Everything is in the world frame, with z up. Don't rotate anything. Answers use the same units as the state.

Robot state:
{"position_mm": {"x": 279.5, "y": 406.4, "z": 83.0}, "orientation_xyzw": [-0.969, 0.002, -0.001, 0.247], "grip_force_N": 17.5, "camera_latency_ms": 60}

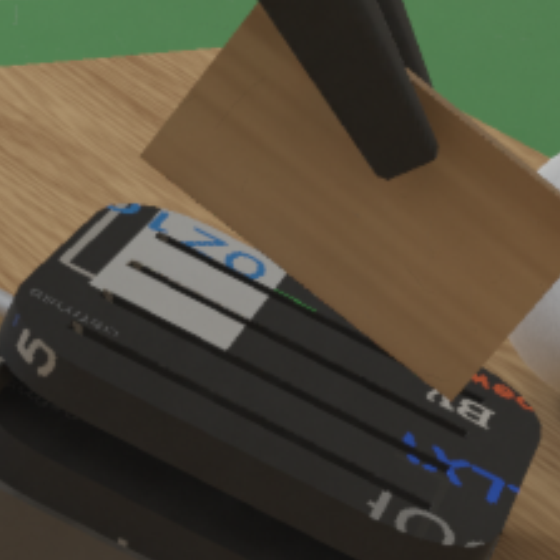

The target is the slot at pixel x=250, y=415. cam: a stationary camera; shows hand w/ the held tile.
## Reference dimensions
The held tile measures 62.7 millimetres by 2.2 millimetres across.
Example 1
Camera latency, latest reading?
60 ms
